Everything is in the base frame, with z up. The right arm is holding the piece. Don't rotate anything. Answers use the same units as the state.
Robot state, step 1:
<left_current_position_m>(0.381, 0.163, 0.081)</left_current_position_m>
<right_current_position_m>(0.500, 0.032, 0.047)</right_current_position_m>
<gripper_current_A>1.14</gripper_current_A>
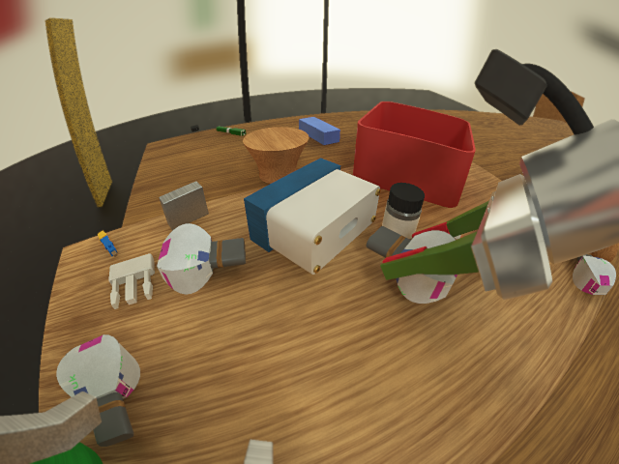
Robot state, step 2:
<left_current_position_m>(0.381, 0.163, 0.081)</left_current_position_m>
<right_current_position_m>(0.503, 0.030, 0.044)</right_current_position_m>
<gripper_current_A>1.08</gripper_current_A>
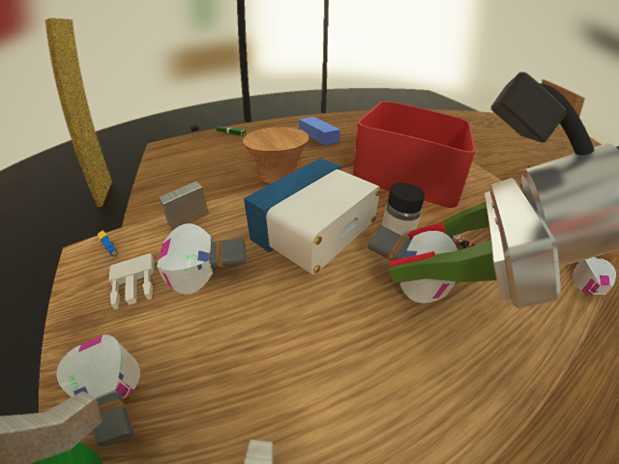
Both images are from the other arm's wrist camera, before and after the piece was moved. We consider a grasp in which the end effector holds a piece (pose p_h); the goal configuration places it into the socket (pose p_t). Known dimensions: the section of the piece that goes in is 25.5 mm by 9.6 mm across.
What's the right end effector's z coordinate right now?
0.044 m
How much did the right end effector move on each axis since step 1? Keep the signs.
(0.003, -0.002, -0.003)
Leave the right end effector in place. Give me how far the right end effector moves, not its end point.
(0.000, 0.000, 0.000)
